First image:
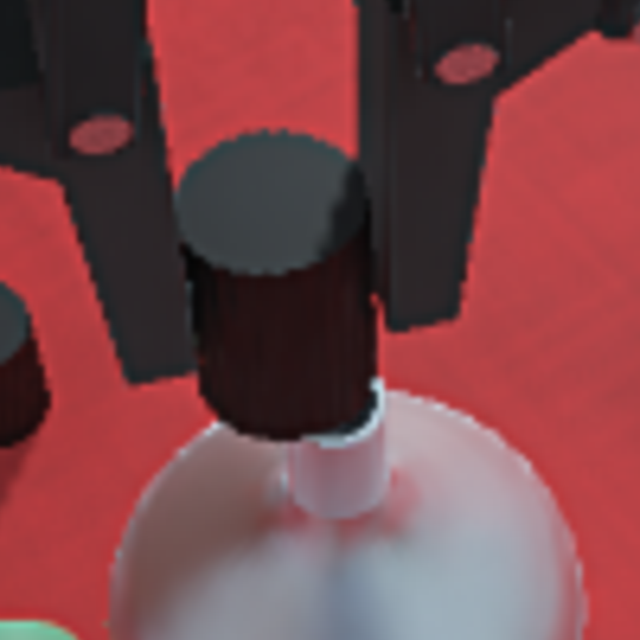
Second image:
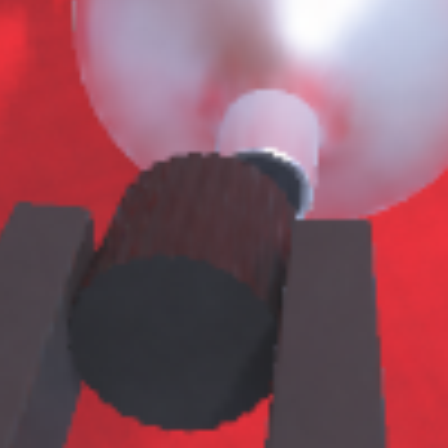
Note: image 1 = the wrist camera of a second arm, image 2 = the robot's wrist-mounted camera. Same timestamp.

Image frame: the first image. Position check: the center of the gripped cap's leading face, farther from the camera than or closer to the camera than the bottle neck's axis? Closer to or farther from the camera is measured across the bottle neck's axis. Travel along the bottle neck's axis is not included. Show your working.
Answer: The first image: leading end at [287, 370], bottle neck at [333, 400]
The second image: leading end at [207, 232], bottle neck at [259, 194]
Let g be the gap along the axis, d the offset away from the first image's camera, and s the offset to the right in the first image
s ≈ -4.2 mm
In the first image it looks 3.2 mm out along the axis: 0.53 g + 0.85 d + 0.01 s = 3.2
In the second image it looks 4.8 mm out along the axis: 0.49 g - 0.87 d - 0.02 s = 4.8
Solving: g = 7.8 mm, d = -1.0 mm
Answer: Closer
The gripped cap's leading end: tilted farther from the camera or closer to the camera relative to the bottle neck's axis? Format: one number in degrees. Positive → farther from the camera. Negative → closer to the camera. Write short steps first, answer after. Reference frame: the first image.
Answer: If it were straight, the gripped cap would be seen about 33° from end-on
It's seen about 39° from end-on
Its back end leans 39 - 33 = 6° farther from the camera, so its leading end points closer to the camera
Answer: -6
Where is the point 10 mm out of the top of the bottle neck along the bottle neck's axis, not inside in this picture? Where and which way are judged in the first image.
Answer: [330, 344]
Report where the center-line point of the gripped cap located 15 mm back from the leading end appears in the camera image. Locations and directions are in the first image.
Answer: [276, 266]
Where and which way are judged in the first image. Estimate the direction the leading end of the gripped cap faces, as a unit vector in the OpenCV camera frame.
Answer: [0.05, 0.62, 0.78]
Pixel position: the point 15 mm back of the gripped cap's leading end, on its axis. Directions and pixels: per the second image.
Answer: [187, 299]
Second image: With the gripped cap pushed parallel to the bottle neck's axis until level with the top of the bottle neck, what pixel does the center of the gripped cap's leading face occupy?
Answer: [216, 195]
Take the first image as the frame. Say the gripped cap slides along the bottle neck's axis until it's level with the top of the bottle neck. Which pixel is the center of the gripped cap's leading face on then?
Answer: [291, 412]
